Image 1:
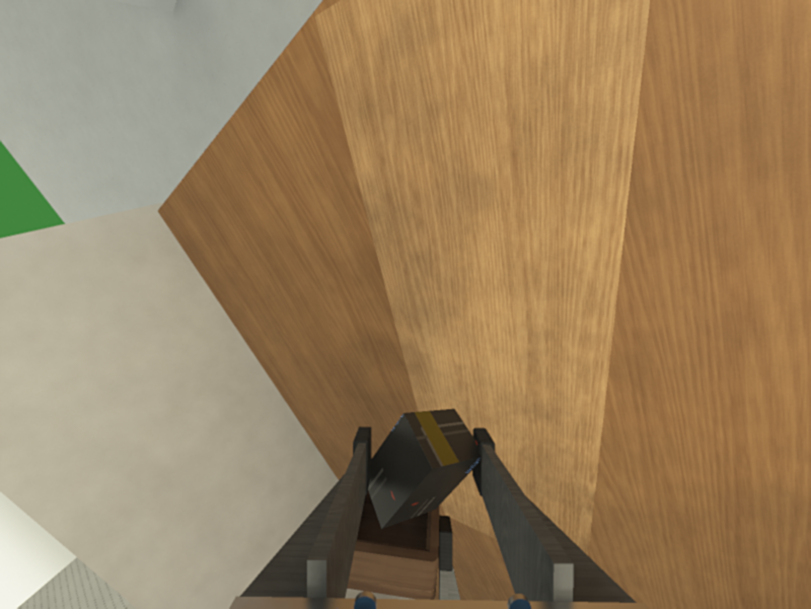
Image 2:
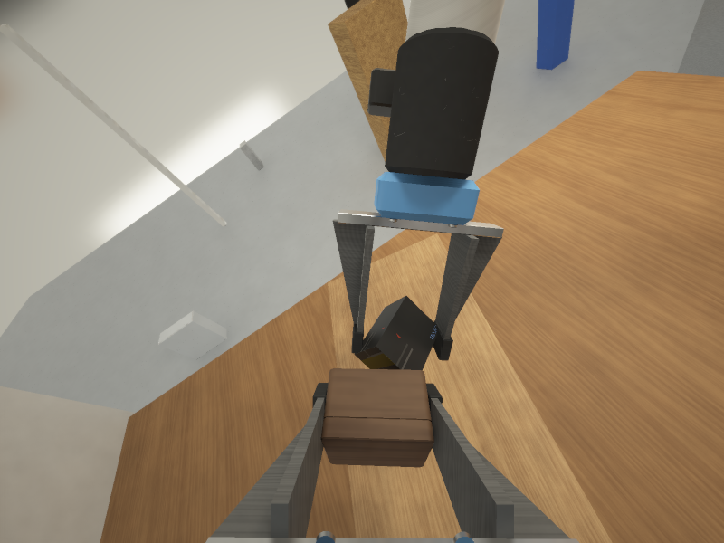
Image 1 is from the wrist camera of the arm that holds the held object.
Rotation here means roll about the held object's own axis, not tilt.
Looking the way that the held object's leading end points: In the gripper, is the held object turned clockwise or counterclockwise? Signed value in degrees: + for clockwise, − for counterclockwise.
-30
